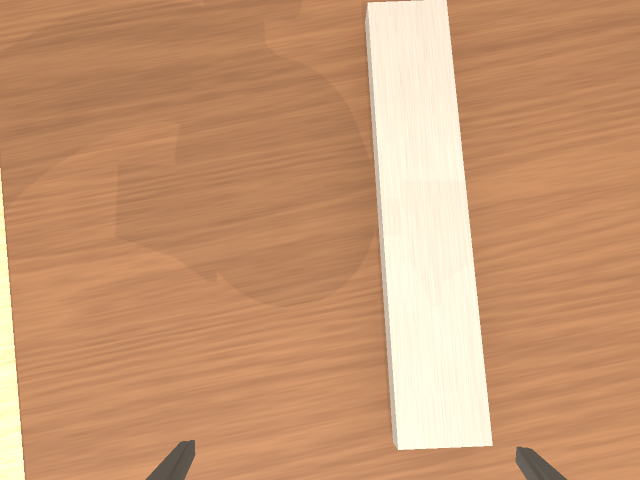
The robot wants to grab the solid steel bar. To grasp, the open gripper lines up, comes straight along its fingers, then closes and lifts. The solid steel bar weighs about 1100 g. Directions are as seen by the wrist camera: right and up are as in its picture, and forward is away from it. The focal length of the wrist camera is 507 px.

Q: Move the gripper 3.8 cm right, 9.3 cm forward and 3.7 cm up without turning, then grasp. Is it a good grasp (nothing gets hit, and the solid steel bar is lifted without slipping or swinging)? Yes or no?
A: No
